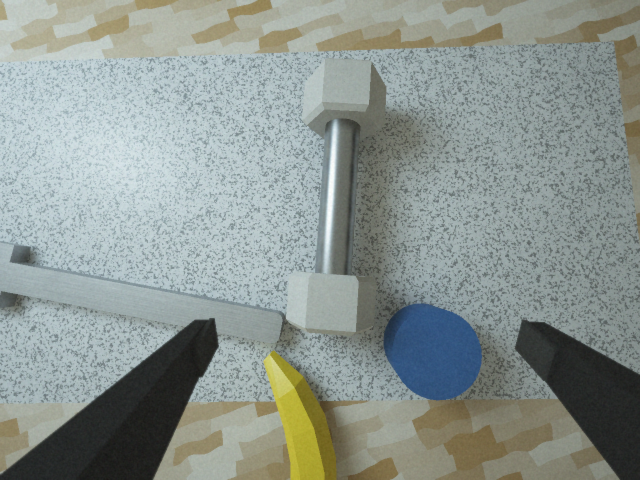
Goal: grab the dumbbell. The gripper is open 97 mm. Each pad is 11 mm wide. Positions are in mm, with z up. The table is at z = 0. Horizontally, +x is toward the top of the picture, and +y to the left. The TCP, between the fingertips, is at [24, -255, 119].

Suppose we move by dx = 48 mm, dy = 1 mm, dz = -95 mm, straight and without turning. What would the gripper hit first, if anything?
Nothing

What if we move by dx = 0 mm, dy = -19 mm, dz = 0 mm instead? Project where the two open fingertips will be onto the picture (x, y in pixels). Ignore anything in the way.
[274, 332] and [577, 334]

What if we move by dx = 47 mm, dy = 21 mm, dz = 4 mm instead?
[156, 189] and [450, 187]

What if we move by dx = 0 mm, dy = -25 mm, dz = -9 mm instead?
[294, 327] and [572, 328]

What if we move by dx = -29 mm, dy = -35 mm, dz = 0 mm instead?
[323, 427] and [637, 431]
